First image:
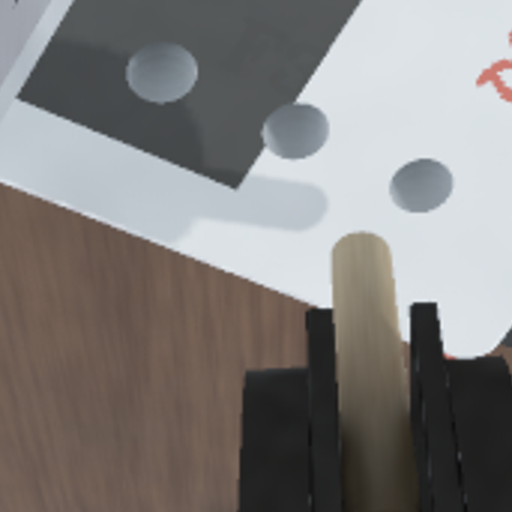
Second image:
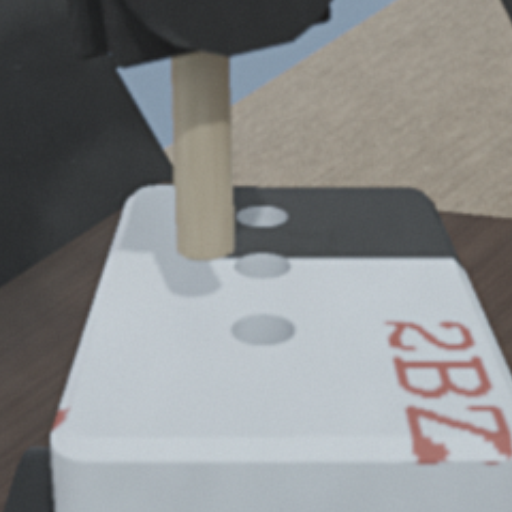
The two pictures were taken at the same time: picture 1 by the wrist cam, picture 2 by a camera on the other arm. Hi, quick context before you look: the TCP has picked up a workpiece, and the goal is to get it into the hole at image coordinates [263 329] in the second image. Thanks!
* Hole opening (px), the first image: (421, 186)
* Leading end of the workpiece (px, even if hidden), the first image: (360, 253)
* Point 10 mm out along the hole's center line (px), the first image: (442, 251)
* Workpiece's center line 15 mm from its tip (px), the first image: (369, 363)
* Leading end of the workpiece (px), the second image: (205, 253)
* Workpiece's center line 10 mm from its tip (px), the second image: (202, 155)
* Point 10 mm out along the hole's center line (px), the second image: (263, 234)
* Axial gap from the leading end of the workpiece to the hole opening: 6.0 mm
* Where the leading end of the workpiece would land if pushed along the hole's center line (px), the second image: (205, 307)
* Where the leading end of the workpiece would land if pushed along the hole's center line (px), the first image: (351, 214)
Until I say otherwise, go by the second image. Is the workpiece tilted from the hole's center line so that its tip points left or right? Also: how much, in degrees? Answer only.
1 degree right
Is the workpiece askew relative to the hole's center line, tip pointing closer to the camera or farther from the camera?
Closer
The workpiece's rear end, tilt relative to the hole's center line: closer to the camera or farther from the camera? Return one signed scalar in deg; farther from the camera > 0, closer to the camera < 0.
6
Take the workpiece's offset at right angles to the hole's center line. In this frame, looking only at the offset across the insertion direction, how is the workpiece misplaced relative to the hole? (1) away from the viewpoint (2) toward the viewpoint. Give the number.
1
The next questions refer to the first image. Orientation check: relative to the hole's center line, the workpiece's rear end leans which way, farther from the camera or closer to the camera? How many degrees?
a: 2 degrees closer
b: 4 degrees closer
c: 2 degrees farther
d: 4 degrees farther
b
